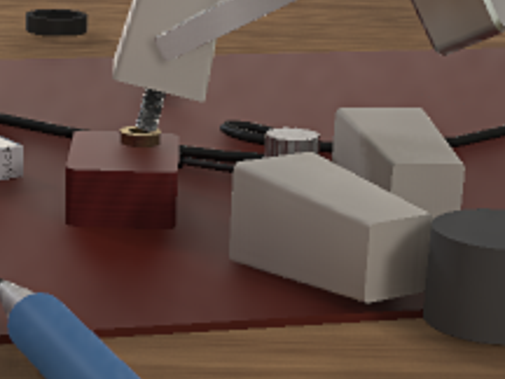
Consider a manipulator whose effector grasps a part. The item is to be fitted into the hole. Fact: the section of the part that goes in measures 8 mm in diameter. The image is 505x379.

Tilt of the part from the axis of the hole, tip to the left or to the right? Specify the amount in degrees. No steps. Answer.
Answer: 12 degrees left
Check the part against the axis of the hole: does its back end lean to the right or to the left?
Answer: Right
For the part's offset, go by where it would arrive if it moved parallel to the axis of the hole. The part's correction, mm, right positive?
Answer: -2 mm
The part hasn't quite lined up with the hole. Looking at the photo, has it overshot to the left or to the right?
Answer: It has overshot to the right.
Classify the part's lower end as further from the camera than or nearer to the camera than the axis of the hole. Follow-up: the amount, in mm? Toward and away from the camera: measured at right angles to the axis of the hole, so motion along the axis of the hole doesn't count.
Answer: Can't tell exactly from this view: probably between 13 mm nearer and 2 mm further. A closer look or another angle would help.
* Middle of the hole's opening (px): [140, 130]
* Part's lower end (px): [145, 128]
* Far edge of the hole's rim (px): [140, 127]
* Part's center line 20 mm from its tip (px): [159, 74]
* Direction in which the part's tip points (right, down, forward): [-0.24, 0.89, 0.38]
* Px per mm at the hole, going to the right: 2.8
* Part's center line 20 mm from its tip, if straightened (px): [147, 72]
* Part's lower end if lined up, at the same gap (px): [140, 127]
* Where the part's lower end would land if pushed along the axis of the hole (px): [145, 132]
